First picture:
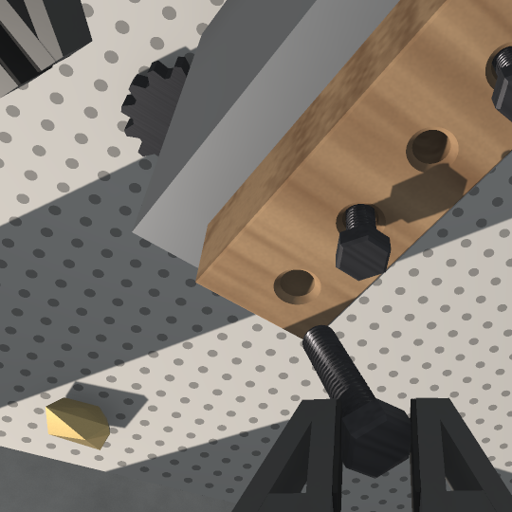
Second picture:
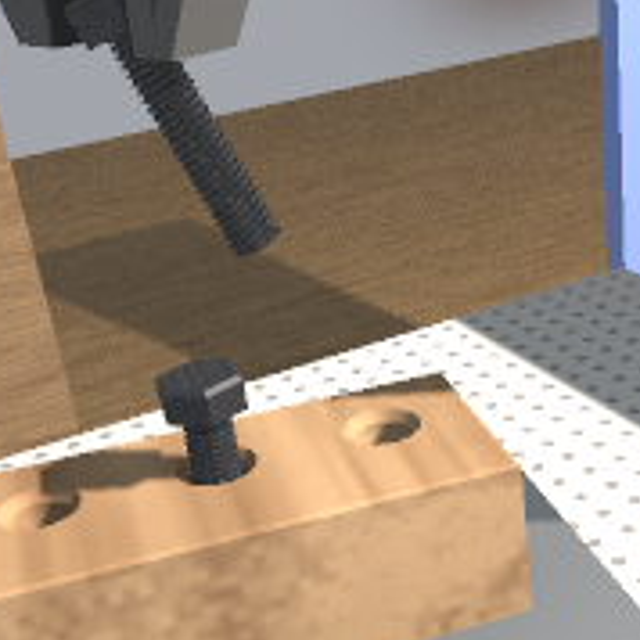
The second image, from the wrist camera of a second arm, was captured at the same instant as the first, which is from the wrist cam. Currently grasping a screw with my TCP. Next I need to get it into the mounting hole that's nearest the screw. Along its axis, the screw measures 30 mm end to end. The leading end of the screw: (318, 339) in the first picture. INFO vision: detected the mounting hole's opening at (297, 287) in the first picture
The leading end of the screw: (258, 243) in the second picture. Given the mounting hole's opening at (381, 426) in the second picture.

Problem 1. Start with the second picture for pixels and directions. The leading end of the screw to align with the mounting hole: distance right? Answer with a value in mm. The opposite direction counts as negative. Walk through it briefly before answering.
Tip at (258, 243), mounting hole at (381, 426)
Gap along the axis ≈ 27.0 mm
Pushed straight in, it lands at (295, 459)
Its miss has a component of 90.0 px left
Scale that way ≈ 8.29 px/mm
Offset = 90.0 / 8.29 = 10.9 mm
Answer: 10.9
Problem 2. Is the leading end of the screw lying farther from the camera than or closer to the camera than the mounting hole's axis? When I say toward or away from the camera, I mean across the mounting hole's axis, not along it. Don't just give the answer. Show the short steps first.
The second picture: tip at (258, 243), mounting hole at (381, 426)
The first picture: tip at (318, 339), mounting hole at (297, 287)
Let g be the gap along the axis, d the offset away from the second picture's camera, and s the offset to the right in the second picture
s ≈ -10.9 mm
In the second picture it looks 21.5 mm out along the axis: 0.89 g + 0.45 d + 0.02 s = 21.5
In the first picture it looks 3.9 mm across the axis (right is positive): 0.7 d - 0.71 s = 3.9
Solving: g = 27.2 mm, d = -5.5 mm
Answer: closer
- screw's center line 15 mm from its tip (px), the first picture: (347, 388)
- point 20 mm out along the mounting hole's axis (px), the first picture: (294, 356)
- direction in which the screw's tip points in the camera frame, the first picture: [-0.38, -0.39, 0.84]
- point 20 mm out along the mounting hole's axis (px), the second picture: (361, 273)
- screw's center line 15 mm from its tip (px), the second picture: (184, 119)
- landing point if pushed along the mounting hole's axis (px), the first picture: (319, 243)
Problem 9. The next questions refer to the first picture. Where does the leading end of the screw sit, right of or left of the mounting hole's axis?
right
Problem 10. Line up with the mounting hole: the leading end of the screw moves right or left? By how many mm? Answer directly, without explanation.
4.2 mm left
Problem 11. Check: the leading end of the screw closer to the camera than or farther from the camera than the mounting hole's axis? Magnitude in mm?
11.4 mm closer
